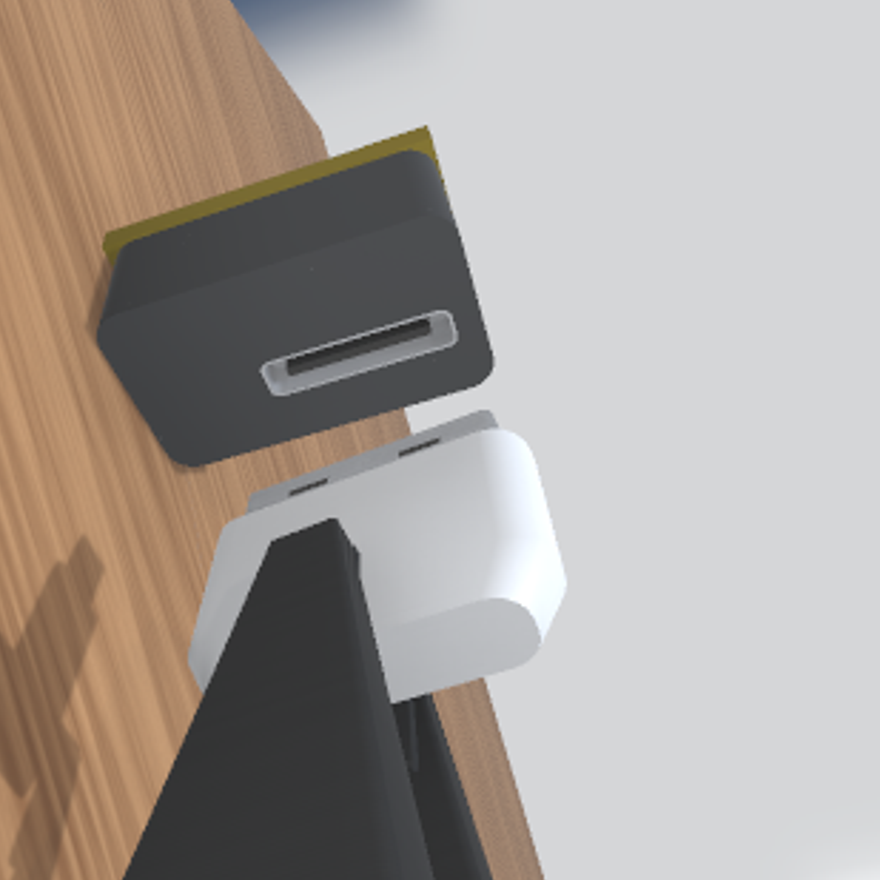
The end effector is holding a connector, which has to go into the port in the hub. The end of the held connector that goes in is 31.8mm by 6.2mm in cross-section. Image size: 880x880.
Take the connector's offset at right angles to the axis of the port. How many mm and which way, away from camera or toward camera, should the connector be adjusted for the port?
14.2 mm away from the camera.

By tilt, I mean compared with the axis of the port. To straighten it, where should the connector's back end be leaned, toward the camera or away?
It should be leaned away from the camera.

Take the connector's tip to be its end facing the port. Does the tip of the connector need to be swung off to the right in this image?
No.

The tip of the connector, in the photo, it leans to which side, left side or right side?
right

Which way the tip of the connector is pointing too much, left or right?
It points too much to the right.

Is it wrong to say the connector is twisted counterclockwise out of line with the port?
No
